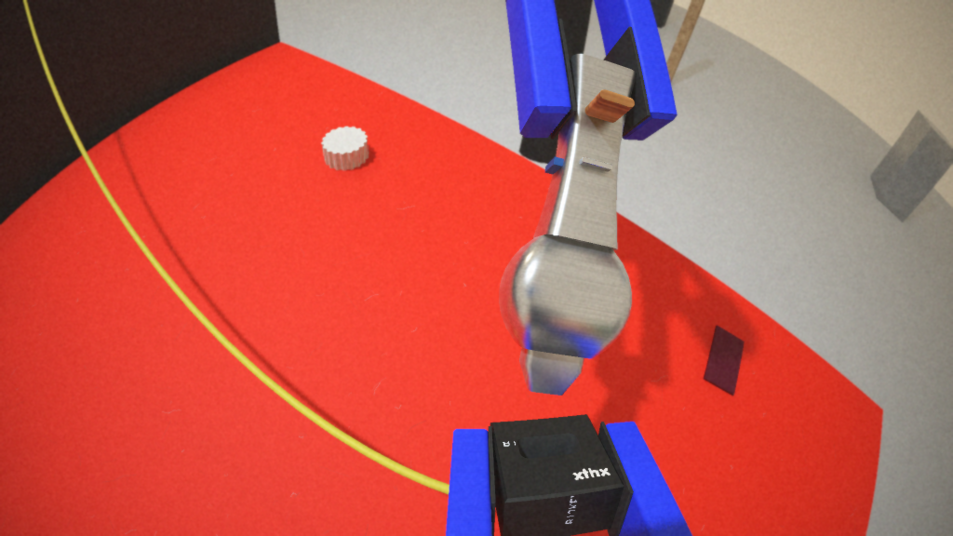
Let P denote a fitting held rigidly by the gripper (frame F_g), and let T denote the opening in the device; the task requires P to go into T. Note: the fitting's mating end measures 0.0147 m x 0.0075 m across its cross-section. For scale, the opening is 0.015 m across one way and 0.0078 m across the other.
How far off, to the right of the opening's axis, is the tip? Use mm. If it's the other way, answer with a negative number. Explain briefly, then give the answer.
Tip at (544, 391), opening at (549, 445)
Gap along the axis ≈ 11.4 mm
Pushed straight in, it lands at (541, 428)
Its miss has a component of 10.0 px left
Scale that way ≈ 4.04 px/mm
Offset = 10.0 / 4.04 = 2.5 mm
So: -2.5

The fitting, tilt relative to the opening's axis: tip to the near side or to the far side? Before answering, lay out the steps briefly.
If it were straight, the fitting would be seen about 57° from end-on
It's seen about 77° from end-on
Its rear end leans 77 - 57 = 20° to the far side, so its tip points to the near side
So: Near side

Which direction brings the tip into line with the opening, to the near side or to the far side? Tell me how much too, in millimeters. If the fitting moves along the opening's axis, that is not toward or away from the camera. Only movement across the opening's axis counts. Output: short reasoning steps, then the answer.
Tip at (544, 391), opening at (549, 445)
Gap along the axis ≈ 11.4 mm
Pushed straight in, it lands at (541, 428)
Its miss has a component of 16.6 px to the far side
Scale that way ≈ 2.51 px/mm
Offset = 16.6 / 2.51 = 6.6 mm
So: 6.6 mm to the near side

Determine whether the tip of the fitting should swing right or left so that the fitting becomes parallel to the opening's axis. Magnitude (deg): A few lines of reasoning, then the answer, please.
Tip at (544, 391)
50 mm back along its center line: (582, 187)
If it were straight, that would be at (557, 177)
The difference has a component of 26.1 px right
At about 4.47 px/mm, that's 26.1 / 4.47 = 5.8 mm
Its rear end leans asin(5.8 / 50) = 7° that way, so its tip points left
So: 7 deg right

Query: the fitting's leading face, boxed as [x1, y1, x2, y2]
[526, 386, 563, 395]

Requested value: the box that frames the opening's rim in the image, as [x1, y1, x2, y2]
[515, 432, 583, 459]

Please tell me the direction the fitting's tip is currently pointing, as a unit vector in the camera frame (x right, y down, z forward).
[-0.19, 0.98, -0.03]

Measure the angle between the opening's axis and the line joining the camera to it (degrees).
49
